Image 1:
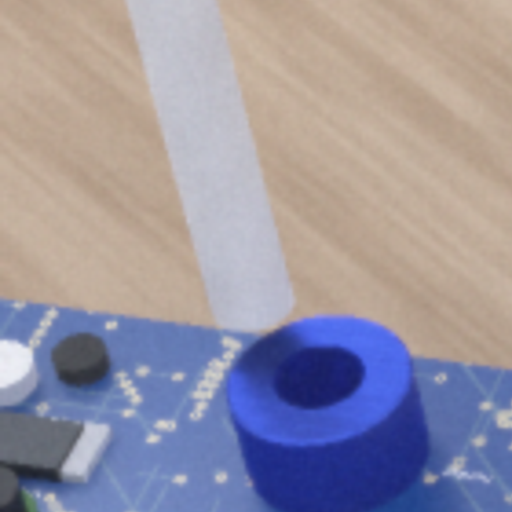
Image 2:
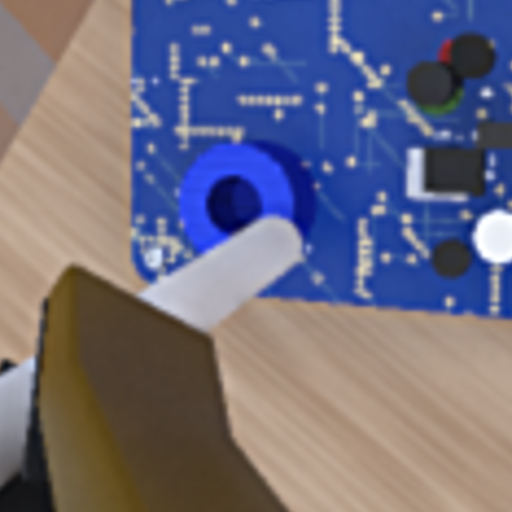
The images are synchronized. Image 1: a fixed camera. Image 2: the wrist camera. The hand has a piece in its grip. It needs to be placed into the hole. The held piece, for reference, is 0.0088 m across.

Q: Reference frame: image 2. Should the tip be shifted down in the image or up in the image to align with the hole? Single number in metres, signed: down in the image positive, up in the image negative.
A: -0.0075

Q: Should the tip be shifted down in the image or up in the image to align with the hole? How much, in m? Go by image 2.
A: 0.0075 m up

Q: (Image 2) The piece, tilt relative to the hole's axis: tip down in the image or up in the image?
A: up

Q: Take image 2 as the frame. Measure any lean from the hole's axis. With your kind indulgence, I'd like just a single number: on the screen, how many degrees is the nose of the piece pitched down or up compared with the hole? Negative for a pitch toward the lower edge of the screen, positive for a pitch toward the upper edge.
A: +6°

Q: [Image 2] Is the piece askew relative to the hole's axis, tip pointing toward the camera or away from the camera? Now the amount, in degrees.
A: 2° away

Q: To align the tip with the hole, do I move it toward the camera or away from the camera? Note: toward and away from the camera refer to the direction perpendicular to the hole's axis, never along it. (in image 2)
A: away

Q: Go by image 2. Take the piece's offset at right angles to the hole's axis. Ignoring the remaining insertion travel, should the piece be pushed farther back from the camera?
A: Yes.
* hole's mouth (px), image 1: (318, 376)
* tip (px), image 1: (253, 307)
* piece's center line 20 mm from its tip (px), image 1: (213, 156)
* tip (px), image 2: (274, 244)
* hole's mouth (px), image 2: (233, 205)
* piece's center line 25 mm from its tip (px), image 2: (218, 282)
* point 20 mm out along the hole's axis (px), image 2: (179, 217)
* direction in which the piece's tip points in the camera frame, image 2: [0.43, -0.20, 0.88]
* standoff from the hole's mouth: 0.0040 m
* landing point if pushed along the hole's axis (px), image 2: (283, 241)
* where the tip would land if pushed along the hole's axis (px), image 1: (260, 333)
